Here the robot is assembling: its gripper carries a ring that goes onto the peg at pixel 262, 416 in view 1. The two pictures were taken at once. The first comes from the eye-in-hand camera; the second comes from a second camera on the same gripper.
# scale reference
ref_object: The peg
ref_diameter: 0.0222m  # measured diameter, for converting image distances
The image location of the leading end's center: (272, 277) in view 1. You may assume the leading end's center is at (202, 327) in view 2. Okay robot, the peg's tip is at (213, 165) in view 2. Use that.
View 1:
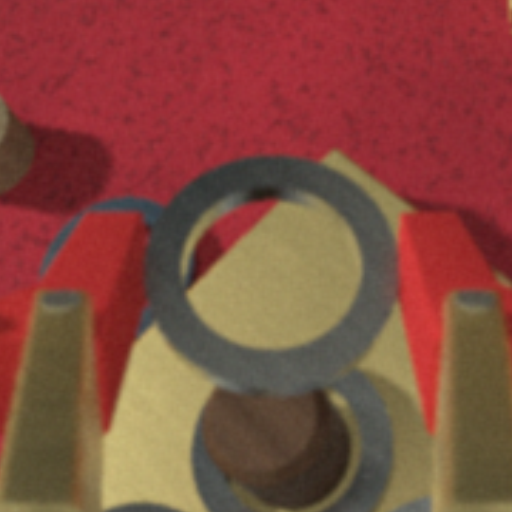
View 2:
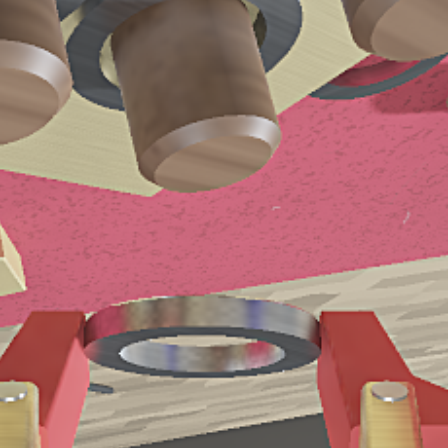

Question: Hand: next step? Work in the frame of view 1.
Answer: Tilt the ring's back end 13.1 deg to the left, pivoting on its leading end. Shift the ring 6.5 mm to the left and 15.8 mm toward the bottom of the picture. Then push it straight on.
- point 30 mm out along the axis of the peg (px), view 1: (208, 357)
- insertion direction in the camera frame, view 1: [0.23, 0.42, 0.88]
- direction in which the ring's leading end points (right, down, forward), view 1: [0.00, 0.43, 0.90]
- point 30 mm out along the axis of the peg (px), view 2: (260, 355)
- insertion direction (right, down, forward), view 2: [-0.23, -0.95, 0.22]
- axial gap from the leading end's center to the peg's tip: 20.1 mm
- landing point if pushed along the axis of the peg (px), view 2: (175, 214)
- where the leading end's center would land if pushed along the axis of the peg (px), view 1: (300, 324)
